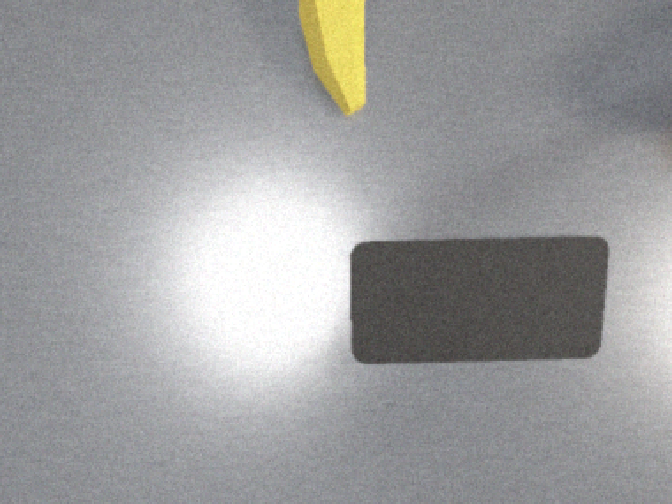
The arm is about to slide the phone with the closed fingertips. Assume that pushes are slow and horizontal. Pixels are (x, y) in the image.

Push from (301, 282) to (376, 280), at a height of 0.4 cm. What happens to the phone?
It slides along with almost no turn.
